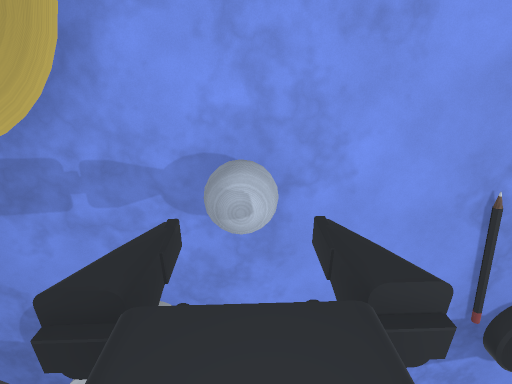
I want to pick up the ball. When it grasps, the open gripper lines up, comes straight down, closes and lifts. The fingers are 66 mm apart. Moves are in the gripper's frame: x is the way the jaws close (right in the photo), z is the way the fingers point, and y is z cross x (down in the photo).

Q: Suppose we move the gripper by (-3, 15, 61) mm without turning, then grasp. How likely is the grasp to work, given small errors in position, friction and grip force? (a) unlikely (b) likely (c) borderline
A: b

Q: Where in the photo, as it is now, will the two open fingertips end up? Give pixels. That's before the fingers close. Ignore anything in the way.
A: (196, 205) and (287, 204)

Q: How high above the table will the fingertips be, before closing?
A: 24 mm
